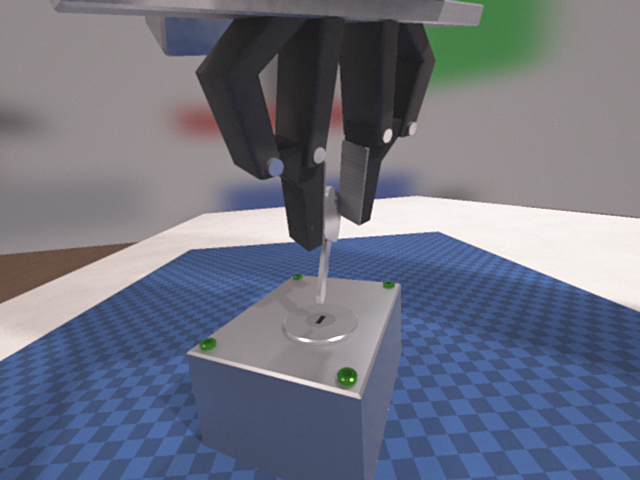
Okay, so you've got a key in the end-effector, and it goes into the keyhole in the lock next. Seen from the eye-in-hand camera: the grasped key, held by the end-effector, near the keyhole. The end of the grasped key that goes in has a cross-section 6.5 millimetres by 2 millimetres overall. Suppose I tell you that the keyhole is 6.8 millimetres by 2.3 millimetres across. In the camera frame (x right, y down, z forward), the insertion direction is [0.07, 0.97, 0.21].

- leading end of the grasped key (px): (320, 302)
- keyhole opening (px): (320, 319)
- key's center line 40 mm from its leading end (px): (331, 205)
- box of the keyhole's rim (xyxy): [314, 315, 326, 324]
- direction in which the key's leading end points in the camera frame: [-0.12, 0.99, -0.09]
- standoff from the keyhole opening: 0.81 cm
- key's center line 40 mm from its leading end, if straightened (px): (312, 202)
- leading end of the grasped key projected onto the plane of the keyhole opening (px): (321, 321)
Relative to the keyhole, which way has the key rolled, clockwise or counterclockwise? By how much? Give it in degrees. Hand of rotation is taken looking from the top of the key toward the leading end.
Can't tell exactly from this view: probably between 15 deg clockwise and 14 deg counterclockwise. A closer look or another angle would help.
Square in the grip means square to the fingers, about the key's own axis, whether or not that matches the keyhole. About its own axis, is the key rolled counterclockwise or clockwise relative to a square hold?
counterclockwise
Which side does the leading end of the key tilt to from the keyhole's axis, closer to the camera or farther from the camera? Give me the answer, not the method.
closer
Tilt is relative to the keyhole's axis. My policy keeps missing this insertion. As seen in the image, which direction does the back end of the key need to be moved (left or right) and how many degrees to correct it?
Left, 11 degrees
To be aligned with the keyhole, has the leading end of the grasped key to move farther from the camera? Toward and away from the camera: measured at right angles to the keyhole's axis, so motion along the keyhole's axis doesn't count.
yes
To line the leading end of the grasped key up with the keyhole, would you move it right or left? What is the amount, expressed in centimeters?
left, 0.02 cm
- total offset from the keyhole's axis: 0.14 cm
